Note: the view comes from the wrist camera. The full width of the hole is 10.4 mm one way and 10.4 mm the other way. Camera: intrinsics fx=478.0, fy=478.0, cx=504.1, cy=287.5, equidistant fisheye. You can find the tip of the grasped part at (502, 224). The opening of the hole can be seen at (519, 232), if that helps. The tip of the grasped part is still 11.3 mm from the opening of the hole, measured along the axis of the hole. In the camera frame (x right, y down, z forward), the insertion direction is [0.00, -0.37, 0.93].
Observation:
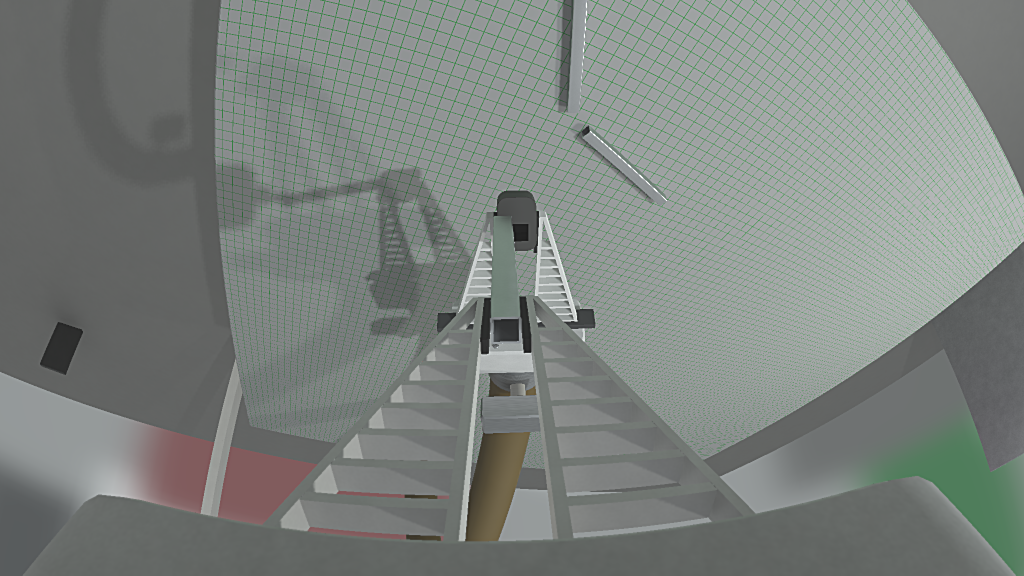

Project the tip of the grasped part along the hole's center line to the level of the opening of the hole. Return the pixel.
(502, 219)
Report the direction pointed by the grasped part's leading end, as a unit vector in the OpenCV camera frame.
[-0.01, -0.41, 0.91]
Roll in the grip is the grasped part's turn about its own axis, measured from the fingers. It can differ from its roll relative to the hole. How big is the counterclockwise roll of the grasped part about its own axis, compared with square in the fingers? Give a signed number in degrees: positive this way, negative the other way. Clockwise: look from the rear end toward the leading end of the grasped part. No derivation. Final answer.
0
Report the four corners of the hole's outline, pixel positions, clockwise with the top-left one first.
(510, 224), (528, 223), (528, 241), (510, 241)
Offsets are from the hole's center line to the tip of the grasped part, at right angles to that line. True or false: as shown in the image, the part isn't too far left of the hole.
False
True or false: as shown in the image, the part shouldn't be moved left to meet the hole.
True
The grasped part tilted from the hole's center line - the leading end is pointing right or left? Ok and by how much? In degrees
0 deg
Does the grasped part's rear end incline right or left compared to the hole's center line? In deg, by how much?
0 deg
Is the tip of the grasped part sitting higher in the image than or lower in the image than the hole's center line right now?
Higher
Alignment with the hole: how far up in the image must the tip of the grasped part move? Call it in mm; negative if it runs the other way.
-7.7
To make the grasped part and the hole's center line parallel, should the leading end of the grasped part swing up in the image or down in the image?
Down
